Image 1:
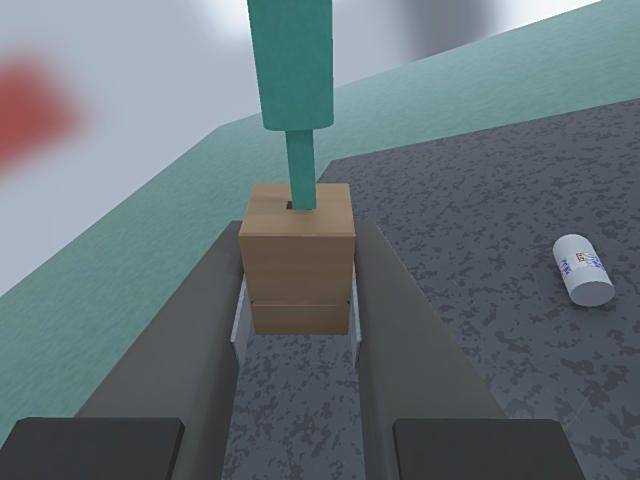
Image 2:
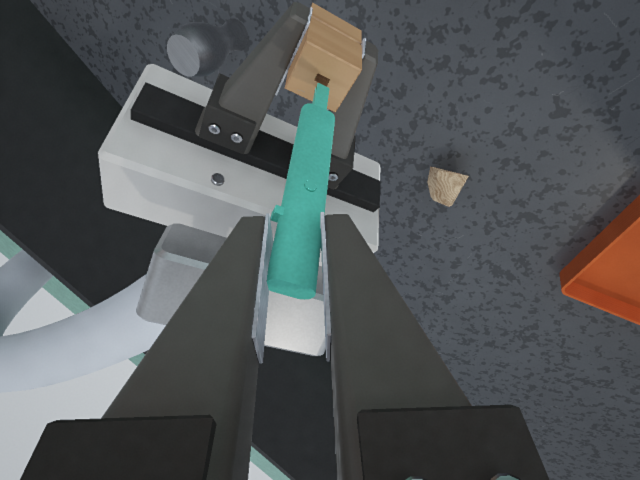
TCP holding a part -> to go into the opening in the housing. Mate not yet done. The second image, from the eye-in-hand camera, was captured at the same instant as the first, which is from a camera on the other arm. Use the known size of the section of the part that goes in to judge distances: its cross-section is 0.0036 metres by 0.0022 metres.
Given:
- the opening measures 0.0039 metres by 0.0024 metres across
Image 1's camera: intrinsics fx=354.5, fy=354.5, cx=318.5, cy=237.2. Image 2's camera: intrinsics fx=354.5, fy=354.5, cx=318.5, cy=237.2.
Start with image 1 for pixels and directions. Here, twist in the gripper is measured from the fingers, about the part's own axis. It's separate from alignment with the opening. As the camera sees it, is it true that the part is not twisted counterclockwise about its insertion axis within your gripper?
Yes

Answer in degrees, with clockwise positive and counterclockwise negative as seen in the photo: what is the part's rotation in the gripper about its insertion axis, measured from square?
+24°

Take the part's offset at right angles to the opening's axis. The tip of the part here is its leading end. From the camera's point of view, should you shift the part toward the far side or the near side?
The far side

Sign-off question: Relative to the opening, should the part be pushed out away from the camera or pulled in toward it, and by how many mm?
Out away from the camera, 2 mm

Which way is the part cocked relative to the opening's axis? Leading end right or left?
Right

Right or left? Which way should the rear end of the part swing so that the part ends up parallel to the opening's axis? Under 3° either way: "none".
none

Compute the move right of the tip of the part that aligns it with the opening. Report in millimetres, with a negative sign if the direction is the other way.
-1
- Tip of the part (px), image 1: (304, 205)
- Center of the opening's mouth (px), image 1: (299, 205)
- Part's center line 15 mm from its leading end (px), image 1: (297, 105)
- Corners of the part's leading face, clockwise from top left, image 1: (293, 202), (316, 201), (316, 208), (292, 210)
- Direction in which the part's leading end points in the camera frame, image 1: [0.04, 0.79, 0.61]
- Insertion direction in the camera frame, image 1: [0.00, 0.80, 0.61]
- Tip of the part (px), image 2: (322, 88)
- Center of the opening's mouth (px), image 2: (322, 80)
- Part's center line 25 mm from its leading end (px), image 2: (313, 145)
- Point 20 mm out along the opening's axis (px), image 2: (317, 125)
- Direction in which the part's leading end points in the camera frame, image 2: [0.09, -0.80, 0.59]
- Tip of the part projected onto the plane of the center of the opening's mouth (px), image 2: (322, 86)
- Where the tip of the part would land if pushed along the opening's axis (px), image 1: (304, 210)
